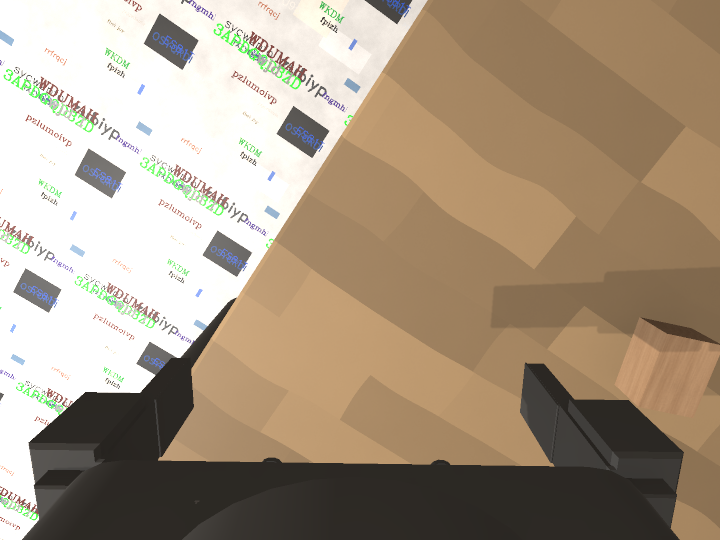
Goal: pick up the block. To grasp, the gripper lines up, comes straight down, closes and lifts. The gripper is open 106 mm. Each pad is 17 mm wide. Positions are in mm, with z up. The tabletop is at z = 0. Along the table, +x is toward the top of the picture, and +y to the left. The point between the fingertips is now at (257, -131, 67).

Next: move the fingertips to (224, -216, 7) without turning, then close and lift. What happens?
A finger hits the block on the way in.

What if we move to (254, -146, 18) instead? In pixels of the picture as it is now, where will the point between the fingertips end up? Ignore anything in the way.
(394, 336)

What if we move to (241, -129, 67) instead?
(349, 428)
